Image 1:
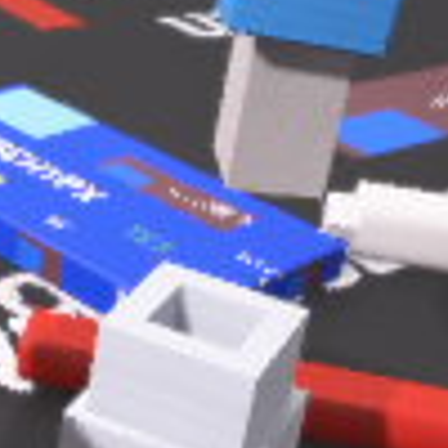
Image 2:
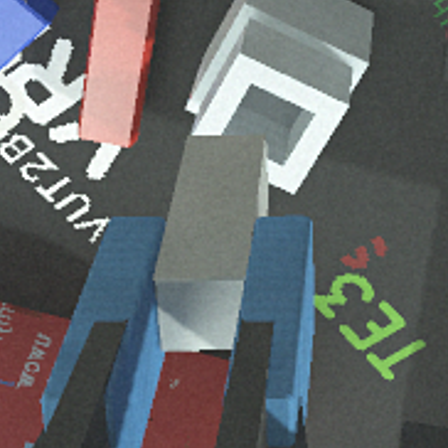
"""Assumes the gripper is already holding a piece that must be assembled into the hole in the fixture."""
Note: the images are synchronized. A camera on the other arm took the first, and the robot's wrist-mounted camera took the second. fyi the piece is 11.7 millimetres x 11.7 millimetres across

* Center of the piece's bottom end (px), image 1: x=266, y=173
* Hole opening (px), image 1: x=207, y=316
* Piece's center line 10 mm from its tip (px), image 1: x=282, y=98
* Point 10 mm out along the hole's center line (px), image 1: x=221, y=244
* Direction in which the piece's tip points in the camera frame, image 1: [-0.15, 0.88, 0.46]
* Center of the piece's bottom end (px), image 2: x=229, y=166
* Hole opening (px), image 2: x=267, y=125
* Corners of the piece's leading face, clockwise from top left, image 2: x=188, y=134, x=266, y=133, x=269, y=197, x=192, y=198
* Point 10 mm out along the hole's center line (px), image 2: x=259, y=159
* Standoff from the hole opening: 18.5 mm
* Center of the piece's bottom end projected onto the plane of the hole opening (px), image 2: x=246, y=102
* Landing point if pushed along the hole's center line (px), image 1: x=238, y=306
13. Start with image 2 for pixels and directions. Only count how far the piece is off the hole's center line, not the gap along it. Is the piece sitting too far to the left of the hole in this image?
Yes
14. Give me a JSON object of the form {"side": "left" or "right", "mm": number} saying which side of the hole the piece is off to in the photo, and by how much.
{"side": "left", "mm": 4.4}
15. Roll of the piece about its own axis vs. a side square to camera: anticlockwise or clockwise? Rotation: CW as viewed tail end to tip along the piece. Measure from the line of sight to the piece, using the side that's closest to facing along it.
Anticlockwise
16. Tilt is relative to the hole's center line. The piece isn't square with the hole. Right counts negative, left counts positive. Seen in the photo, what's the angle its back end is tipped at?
-3°
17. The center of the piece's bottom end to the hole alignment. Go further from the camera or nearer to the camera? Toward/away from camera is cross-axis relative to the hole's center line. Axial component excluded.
Further
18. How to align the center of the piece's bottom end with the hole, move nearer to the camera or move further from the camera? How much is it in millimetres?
3.5 mm further
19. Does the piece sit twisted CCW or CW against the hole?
It sits twisted 28° CCW.
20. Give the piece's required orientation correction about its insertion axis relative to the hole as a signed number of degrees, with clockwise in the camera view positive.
28°
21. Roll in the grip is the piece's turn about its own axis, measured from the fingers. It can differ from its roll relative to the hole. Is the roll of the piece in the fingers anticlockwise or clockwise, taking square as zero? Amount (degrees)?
0 degrees
